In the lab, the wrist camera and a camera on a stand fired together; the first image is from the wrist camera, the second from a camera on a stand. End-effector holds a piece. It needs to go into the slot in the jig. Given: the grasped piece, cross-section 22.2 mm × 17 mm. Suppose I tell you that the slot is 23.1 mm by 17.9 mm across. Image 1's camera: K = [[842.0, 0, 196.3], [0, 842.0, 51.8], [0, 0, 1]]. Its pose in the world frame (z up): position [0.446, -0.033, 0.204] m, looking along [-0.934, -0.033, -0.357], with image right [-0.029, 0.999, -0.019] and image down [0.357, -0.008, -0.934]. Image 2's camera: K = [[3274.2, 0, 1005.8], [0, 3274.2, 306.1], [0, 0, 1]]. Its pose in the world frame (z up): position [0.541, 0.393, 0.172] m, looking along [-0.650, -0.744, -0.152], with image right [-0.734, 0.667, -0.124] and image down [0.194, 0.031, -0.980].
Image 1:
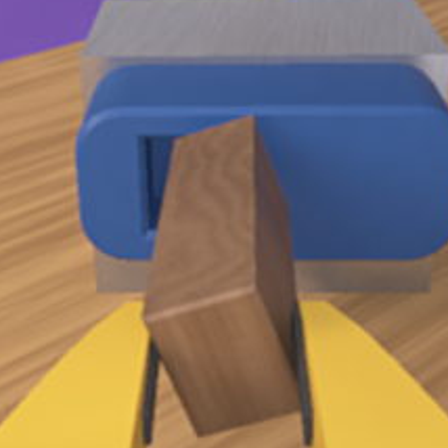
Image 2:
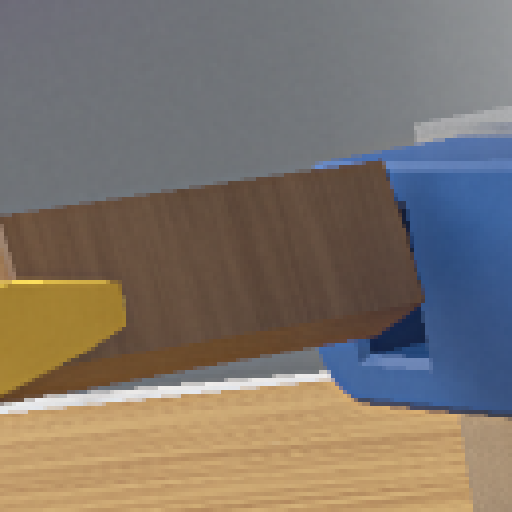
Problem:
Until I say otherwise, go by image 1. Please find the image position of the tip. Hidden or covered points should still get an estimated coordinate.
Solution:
(232, 171)
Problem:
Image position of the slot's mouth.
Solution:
(187, 188)
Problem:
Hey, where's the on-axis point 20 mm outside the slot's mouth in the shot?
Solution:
(183, 240)
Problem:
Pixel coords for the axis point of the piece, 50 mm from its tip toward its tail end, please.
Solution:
(226, 320)
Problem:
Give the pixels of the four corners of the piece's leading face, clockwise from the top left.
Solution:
(179, 140), (250, 116), (284, 202), (215, 224)
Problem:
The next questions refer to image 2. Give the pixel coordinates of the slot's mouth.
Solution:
(382, 284)
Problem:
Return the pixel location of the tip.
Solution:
(382, 248)
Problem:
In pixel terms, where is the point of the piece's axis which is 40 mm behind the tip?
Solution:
(134, 289)
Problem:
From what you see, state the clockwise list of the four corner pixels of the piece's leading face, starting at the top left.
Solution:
(341, 200), (385, 165), (426, 298), (380, 330)
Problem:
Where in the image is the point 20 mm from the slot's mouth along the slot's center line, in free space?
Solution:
(266, 310)
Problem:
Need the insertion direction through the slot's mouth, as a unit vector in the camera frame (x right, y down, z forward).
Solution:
[0.73, -0.19, 0.65]
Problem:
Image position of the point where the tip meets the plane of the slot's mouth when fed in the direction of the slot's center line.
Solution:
(409, 242)
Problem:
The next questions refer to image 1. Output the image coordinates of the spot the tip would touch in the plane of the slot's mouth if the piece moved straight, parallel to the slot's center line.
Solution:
(232, 160)
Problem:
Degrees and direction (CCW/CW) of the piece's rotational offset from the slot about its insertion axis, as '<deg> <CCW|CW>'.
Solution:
20.0 CCW
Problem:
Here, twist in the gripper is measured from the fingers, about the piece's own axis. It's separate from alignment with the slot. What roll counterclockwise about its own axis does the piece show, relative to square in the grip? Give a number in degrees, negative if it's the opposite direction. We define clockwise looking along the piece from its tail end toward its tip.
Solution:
20.0
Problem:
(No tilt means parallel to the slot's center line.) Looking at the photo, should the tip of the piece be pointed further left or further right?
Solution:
It should be pointed further left.
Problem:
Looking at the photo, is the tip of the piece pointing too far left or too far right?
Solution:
It's pointing too far right.
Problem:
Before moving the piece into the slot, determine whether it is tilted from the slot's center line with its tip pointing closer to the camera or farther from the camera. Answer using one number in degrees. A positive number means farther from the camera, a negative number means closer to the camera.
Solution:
2.1
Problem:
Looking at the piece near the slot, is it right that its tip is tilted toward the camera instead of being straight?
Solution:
No
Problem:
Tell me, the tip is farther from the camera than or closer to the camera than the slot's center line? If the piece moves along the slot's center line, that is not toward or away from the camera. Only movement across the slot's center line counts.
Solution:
Closer
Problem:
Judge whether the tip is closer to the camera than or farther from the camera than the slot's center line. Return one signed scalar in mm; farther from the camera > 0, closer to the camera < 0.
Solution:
-7.1
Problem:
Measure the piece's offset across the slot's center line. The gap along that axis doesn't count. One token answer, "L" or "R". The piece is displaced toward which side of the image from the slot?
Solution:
R
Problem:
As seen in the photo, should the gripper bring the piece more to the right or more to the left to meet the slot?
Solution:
It should bring it more to the left.
